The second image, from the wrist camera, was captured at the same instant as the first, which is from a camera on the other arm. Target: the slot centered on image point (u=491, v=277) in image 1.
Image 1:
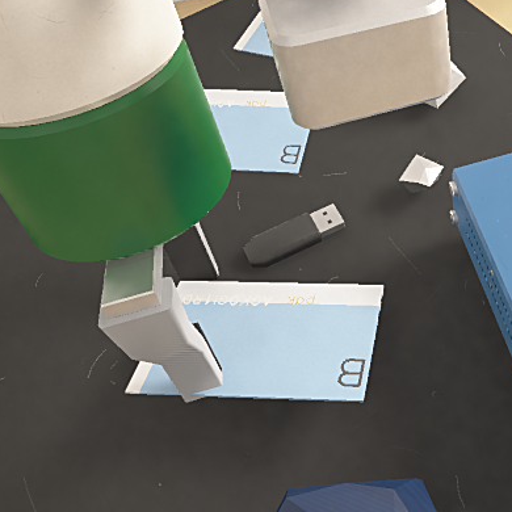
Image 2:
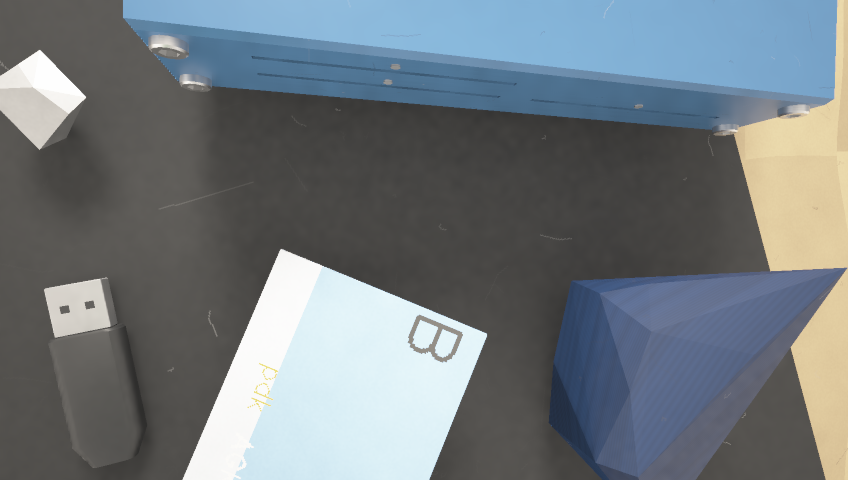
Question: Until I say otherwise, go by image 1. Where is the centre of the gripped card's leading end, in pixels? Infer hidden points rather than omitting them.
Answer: [374, 338]
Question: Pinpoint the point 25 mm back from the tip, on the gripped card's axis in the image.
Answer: [309, 337]
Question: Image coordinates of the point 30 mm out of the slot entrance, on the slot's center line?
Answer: [413, 300]
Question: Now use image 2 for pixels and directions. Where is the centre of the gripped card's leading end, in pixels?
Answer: [383, 291]
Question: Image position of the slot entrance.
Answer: [392, 71]
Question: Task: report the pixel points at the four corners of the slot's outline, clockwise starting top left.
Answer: [256, 56], [513, 82], [510, 85], [257, 59]
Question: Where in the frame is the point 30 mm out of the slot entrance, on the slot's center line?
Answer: [389, 218]
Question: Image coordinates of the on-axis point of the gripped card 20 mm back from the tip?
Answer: [351, 368]
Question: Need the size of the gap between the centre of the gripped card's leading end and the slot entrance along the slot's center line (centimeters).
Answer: 4.70 cm
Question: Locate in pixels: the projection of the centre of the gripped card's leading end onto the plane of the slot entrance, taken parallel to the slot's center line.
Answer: [387, 96]
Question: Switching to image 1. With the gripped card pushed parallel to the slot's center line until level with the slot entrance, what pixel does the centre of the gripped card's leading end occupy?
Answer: [491, 302]
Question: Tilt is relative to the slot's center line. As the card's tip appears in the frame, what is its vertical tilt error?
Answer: Tip tilted down
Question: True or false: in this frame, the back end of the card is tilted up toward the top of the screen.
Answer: True
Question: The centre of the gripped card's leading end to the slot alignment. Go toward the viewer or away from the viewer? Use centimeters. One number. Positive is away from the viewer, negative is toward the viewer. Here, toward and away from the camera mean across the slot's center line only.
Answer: -1.46
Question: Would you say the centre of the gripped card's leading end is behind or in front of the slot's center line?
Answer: Behind
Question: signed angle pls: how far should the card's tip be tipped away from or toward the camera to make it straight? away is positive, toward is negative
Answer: +12°
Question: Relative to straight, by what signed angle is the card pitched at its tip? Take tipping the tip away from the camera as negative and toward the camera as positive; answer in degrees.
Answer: +12°
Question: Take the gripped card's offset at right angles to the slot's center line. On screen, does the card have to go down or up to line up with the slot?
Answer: Up
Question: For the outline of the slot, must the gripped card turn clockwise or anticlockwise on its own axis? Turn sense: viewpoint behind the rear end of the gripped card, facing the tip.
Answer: Clockwise
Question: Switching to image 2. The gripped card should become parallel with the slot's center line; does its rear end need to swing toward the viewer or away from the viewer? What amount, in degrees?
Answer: Away, 1 deg
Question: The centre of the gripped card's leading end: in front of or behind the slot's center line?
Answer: Behind
